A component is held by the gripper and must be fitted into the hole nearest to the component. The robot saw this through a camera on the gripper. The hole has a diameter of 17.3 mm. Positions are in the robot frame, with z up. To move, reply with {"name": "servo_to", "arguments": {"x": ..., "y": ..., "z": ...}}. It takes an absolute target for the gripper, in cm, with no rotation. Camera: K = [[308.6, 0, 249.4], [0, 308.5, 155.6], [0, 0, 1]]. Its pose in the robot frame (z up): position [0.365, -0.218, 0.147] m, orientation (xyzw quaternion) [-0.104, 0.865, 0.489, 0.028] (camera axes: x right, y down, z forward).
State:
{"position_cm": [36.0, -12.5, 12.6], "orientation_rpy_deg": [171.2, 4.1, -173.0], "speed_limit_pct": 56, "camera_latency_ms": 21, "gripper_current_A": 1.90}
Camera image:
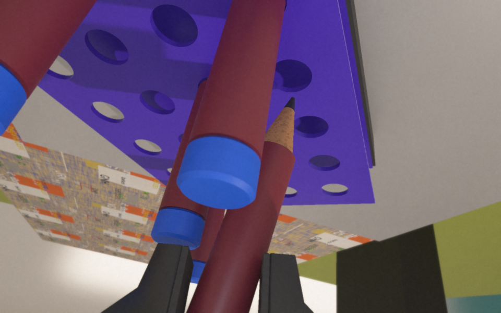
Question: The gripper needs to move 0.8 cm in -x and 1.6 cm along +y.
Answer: {"name": "servo_to", "arguments": {"x": 35.2, "y": -10.9, "z": 12.6}}
